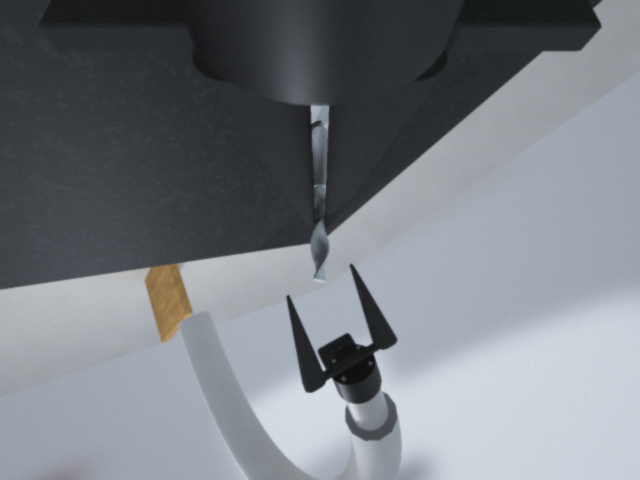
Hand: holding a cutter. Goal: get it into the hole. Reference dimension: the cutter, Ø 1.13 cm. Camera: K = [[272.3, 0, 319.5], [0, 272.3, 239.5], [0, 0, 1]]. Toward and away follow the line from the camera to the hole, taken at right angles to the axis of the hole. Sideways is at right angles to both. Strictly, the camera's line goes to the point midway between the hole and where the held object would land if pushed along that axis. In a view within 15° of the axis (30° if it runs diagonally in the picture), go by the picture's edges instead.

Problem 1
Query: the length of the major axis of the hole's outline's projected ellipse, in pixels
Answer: 18 px

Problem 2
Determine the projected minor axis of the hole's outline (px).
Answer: 11 px

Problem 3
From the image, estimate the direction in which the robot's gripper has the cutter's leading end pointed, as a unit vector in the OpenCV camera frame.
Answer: [0.00, -0.94, 0.35]

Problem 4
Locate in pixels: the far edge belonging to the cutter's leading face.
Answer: (322, 135)

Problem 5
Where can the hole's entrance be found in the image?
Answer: (316, 127)

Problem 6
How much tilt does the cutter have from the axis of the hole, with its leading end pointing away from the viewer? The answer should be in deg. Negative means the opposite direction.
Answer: +11.1

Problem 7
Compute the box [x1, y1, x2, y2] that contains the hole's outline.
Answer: [307, 120, 324, 134]

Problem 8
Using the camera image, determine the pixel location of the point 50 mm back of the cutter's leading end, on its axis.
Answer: (320, 194)

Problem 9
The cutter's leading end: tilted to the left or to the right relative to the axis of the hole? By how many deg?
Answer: right, 23.7°

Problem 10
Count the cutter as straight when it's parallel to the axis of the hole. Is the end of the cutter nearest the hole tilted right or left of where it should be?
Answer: right

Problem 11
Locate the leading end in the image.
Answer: (320, 130)

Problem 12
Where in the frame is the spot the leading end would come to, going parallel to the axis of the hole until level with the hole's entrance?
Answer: (318, 127)

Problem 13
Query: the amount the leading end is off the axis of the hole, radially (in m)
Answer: 0.002 m
